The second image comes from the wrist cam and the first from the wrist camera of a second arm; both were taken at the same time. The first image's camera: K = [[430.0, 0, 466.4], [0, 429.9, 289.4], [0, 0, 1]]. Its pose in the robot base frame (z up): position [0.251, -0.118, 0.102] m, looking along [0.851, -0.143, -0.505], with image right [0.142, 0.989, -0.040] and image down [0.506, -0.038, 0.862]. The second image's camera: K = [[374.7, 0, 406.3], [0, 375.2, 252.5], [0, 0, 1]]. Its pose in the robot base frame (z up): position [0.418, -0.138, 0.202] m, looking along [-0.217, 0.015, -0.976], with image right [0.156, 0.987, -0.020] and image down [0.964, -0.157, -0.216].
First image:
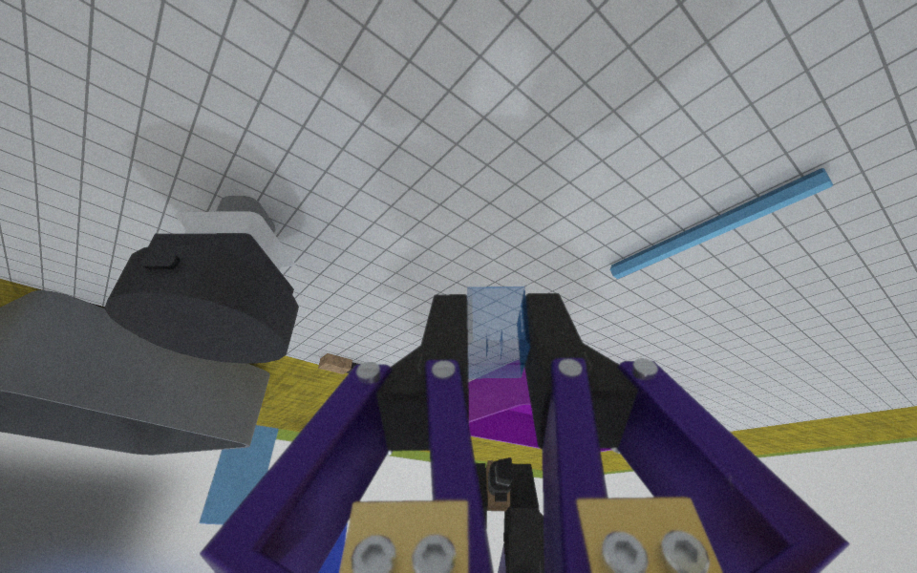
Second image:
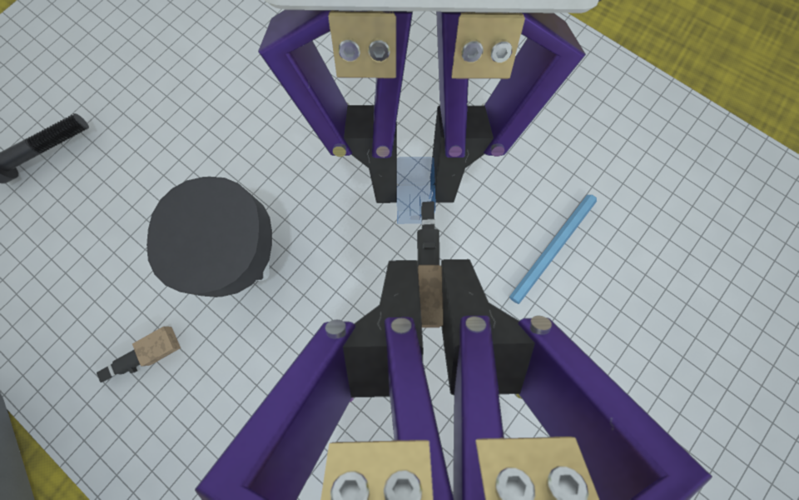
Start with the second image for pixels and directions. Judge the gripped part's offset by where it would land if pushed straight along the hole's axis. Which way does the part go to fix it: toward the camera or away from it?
Away from the camera, 31.8 mm.
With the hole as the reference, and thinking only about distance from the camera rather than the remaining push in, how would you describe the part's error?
Closer to the camera than the target
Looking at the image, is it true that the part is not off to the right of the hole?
No
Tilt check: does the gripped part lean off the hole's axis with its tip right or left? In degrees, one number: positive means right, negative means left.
1.0
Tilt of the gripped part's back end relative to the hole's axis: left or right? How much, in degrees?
1.0° left
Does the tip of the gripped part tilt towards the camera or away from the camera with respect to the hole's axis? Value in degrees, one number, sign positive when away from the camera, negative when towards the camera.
1.6
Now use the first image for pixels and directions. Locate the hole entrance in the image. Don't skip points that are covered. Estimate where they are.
(493, 350)
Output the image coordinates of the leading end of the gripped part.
(504, 468)
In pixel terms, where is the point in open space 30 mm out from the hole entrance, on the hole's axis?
(489, 384)
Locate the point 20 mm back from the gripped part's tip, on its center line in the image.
(499, 481)
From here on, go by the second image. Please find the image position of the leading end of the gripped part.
(427, 204)
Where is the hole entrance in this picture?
(415, 217)
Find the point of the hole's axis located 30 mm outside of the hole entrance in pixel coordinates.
(417, 289)
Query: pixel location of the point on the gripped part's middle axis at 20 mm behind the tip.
(428, 263)
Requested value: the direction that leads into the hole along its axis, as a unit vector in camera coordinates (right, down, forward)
[-0.02, -0.97, 0.23]
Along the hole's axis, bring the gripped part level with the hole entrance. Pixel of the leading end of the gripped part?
(426, 186)
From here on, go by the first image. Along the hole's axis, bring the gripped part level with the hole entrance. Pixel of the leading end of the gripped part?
(506, 464)
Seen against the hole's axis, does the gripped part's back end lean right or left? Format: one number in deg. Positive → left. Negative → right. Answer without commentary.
0.7
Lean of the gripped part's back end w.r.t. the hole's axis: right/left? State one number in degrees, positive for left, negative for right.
0.7
